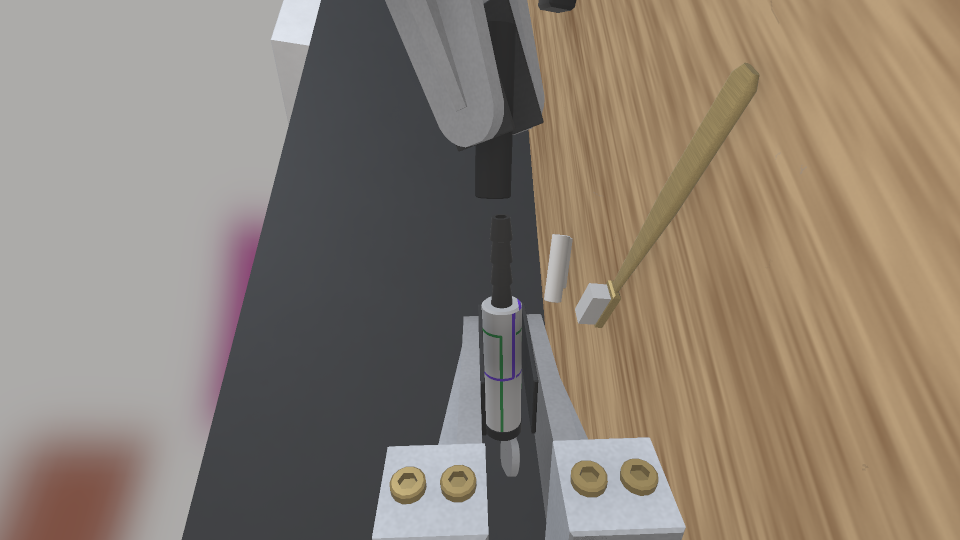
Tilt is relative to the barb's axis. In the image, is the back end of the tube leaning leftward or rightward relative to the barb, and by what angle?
Rightward, 2.0°

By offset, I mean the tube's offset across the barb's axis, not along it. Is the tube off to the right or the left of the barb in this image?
The left

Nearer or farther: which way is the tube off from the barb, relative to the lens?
Farther

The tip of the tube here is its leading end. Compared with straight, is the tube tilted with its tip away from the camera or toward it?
It's tilted with its tip toward the camera.

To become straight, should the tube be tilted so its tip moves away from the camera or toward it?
It should be tilted so its tip moves away from the camera.

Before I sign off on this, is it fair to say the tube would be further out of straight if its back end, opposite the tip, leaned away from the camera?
Yes
